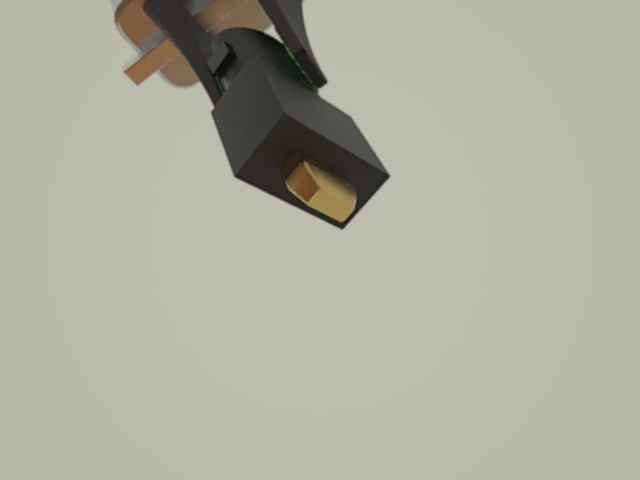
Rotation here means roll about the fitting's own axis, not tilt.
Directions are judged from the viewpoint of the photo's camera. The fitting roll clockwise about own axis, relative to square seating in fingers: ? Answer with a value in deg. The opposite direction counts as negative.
-18
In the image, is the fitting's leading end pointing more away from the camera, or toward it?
toward
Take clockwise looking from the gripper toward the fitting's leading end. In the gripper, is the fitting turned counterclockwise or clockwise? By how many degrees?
clockwise, 18°
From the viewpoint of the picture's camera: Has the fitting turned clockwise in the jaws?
no
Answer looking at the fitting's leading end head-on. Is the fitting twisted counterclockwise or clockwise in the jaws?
counterclockwise
